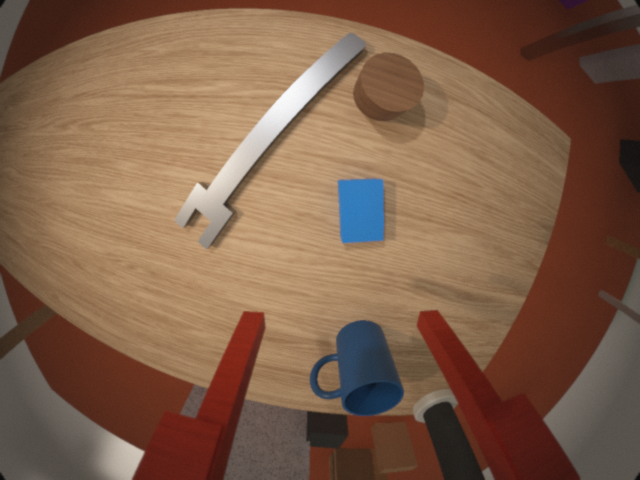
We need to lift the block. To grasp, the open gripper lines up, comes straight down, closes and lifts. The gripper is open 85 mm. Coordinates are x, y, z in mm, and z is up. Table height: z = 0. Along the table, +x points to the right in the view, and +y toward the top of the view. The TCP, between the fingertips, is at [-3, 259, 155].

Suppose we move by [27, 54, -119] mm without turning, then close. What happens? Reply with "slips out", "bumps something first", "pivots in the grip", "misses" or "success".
misses
